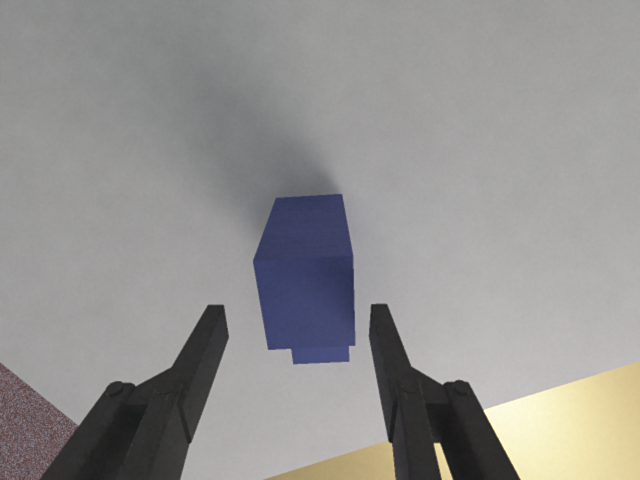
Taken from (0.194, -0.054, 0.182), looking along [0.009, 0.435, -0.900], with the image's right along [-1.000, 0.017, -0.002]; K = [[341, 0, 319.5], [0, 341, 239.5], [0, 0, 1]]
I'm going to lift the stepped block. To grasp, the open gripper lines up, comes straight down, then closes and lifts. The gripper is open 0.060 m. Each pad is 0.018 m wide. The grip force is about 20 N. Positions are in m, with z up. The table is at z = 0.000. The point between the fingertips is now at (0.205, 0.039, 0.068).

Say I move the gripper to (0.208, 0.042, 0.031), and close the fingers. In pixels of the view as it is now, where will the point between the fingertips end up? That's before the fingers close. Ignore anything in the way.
(298, 280)

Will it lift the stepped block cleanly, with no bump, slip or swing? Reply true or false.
true

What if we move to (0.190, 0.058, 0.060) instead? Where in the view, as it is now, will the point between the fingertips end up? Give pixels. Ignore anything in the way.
(332, 342)

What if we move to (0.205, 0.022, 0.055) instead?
(298, 269)

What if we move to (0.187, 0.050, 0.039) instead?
(337, 300)

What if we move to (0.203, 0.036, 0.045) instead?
(304, 284)

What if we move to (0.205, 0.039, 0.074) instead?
(297, 332)

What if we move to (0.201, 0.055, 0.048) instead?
(310, 321)

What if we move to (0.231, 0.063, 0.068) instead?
(242, 364)

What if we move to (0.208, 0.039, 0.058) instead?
(293, 307)
